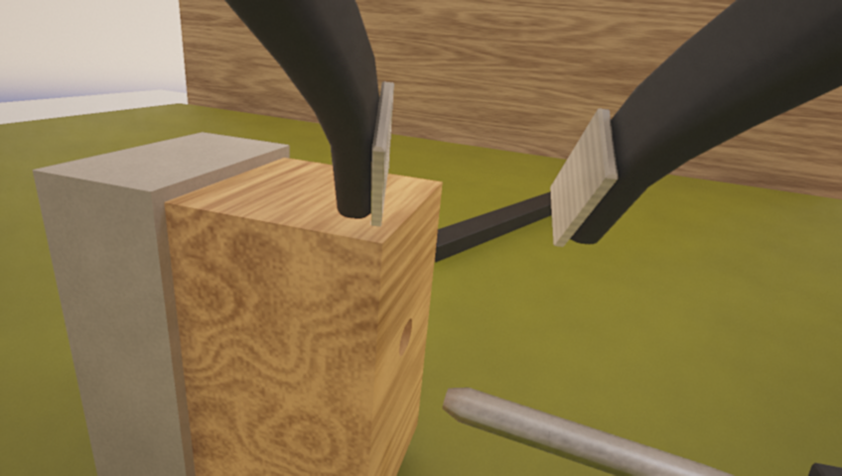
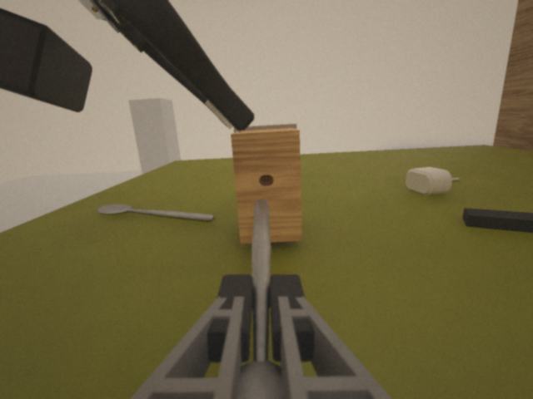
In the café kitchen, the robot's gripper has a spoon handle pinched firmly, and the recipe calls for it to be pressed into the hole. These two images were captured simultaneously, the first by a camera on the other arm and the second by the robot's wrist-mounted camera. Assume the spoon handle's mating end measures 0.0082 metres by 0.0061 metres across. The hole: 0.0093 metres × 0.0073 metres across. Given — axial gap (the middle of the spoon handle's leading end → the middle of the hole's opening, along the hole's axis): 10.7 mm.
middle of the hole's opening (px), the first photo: [405, 337]
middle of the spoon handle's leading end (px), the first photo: [445, 398]
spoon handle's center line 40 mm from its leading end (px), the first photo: [637, 462]
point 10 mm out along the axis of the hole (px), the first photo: [450, 347]
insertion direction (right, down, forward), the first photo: [-0.96, -0.18, 0.22]
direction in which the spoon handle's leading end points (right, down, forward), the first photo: [-0.95, -0.26, 0.18]
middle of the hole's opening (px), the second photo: [266, 180]
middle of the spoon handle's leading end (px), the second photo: [261, 201]
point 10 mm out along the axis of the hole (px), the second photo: [266, 184]
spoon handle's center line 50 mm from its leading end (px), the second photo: [261, 246]
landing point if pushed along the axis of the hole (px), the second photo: [261, 196]
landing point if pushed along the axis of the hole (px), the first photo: [397, 386]
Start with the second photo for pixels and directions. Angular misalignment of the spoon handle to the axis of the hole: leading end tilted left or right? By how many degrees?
left, 1 degree
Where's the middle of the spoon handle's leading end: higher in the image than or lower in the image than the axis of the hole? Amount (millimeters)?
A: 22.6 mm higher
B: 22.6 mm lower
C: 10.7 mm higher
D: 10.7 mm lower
D
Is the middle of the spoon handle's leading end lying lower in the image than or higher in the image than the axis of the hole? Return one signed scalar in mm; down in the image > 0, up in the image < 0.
+10.7
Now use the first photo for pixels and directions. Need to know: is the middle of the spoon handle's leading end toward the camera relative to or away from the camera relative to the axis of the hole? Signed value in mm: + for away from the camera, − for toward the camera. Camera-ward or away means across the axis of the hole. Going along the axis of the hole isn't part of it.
+3.4
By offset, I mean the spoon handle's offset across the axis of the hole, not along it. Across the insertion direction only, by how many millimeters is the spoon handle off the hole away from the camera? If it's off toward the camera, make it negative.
+3.4 mm
